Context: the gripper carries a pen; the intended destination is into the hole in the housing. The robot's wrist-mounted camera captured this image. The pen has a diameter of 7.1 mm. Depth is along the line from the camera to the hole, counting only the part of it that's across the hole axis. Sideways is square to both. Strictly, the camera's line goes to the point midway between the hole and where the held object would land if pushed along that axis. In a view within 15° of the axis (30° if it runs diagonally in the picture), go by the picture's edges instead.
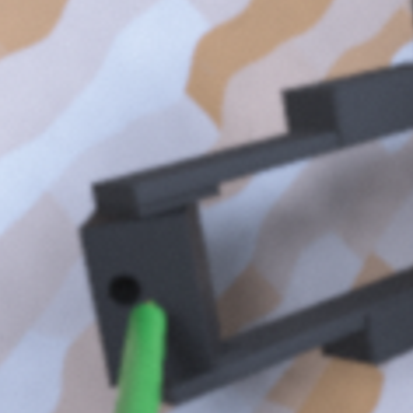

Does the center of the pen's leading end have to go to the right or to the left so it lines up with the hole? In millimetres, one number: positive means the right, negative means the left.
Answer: -6.1

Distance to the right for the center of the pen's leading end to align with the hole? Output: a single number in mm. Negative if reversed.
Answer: -6.1

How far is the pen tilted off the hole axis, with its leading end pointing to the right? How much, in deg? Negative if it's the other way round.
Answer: -4.3

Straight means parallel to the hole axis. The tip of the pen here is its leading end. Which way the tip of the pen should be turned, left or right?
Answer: It should be turned to the right.

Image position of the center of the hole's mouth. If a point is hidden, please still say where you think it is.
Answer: (124, 290)

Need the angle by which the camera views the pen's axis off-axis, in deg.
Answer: 15.4

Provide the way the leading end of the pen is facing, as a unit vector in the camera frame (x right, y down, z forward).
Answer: [-0.12, -0.23, 0.96]

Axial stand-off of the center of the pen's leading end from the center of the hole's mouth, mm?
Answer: Can't tell exactly from this far: about 0 to 11 mm. A closer look would settle it.

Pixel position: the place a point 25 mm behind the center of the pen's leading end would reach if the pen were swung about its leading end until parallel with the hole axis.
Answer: (134, 336)

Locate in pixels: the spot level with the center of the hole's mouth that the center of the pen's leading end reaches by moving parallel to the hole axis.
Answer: (153, 294)
